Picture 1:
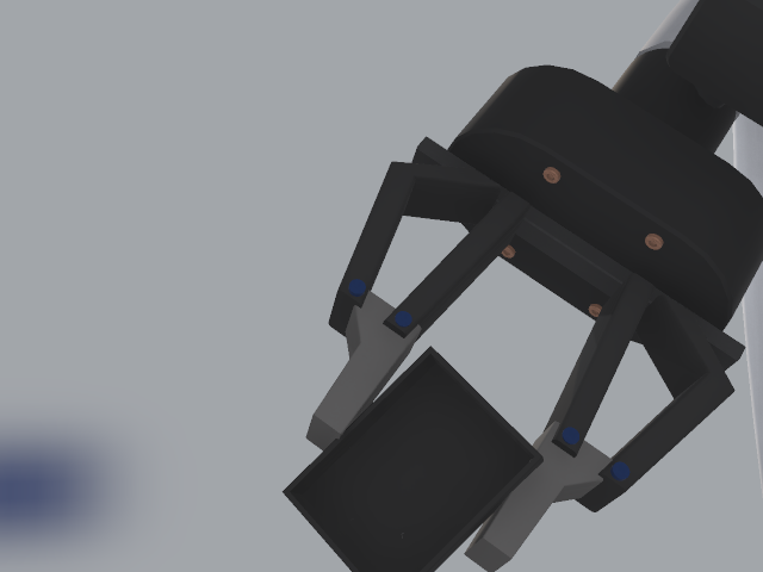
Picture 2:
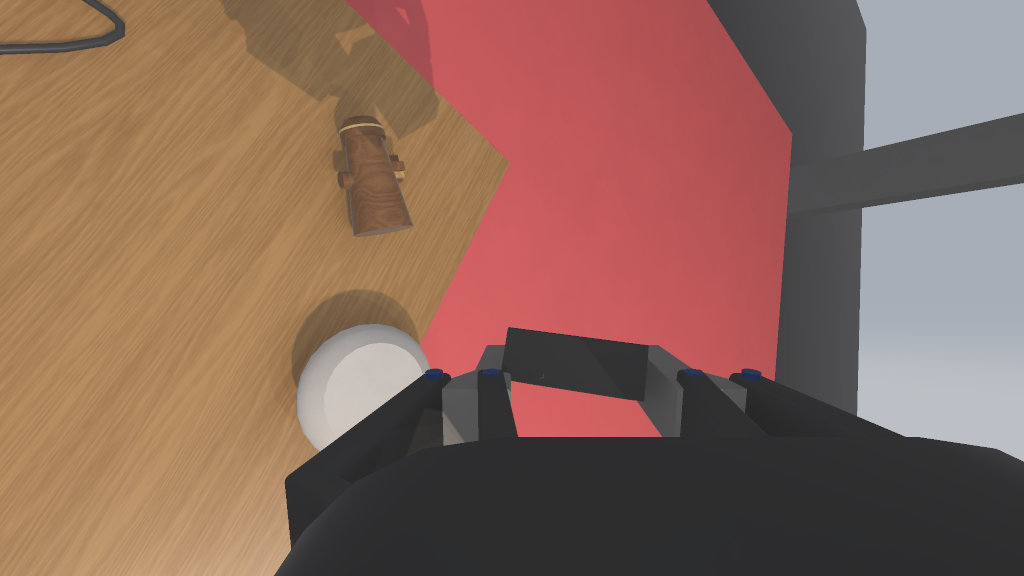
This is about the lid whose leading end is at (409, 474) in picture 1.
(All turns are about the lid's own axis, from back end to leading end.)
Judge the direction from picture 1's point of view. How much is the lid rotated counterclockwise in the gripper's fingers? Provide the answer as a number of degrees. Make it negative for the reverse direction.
-11
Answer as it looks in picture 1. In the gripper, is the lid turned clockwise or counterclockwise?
Clockwise
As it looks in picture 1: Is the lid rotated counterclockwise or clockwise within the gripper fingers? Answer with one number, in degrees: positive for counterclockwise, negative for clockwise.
-11
